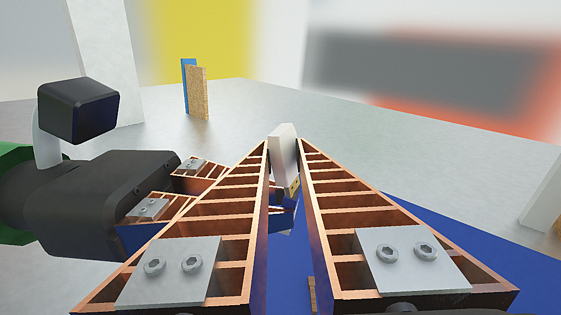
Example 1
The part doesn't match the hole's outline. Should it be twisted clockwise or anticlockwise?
anticlockwise

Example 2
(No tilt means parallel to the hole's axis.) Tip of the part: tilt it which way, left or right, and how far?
19° to the left

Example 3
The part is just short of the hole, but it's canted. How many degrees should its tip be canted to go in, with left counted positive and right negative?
+19°

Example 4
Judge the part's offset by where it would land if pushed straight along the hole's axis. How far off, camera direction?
12 mm too close to the camera.

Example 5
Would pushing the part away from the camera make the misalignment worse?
No
